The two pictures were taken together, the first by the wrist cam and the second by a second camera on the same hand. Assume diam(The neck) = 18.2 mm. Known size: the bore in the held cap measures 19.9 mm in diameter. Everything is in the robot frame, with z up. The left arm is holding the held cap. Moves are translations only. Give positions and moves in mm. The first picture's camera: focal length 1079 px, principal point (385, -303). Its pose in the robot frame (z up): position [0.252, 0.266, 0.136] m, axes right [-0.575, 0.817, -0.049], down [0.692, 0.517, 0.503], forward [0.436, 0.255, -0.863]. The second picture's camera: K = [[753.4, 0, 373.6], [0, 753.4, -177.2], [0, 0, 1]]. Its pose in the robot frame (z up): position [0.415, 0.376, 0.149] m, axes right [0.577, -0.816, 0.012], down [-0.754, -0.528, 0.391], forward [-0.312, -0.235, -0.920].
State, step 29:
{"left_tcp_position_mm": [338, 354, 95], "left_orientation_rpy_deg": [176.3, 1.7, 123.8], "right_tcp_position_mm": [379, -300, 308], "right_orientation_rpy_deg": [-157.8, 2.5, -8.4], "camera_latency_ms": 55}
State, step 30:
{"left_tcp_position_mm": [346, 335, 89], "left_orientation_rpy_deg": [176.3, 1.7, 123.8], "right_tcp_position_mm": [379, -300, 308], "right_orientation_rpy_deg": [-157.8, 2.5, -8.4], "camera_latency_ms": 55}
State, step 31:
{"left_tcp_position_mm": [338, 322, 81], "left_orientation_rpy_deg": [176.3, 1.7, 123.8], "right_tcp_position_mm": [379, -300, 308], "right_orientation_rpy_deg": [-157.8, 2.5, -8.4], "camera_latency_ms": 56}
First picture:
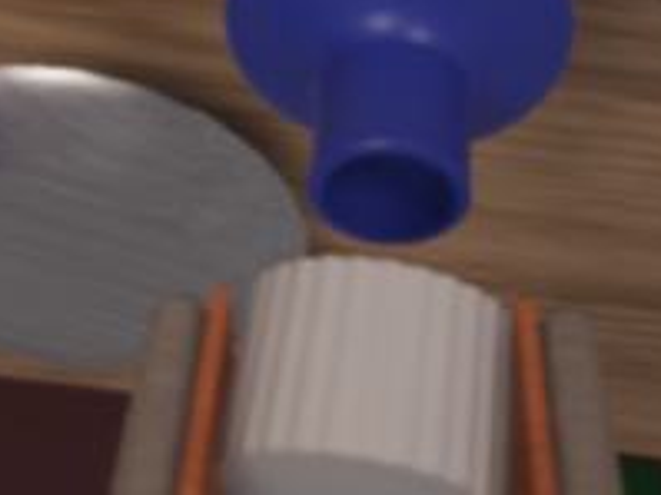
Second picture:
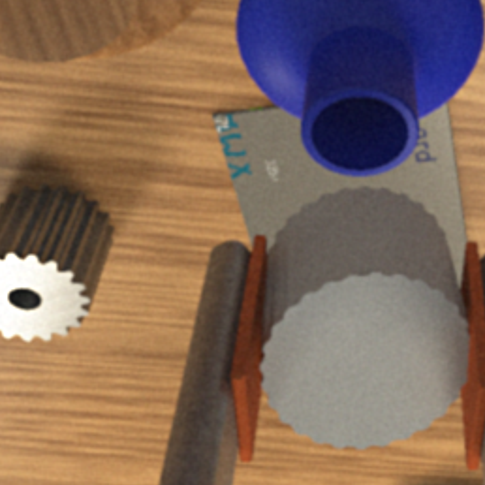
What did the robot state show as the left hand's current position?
[338, 322, 81]

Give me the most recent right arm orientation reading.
[-157.8, 2.5, -8.4]

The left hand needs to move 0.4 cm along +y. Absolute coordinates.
[338, 326, 81]

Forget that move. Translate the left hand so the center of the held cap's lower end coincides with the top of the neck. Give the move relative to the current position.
[5, 4, -17]
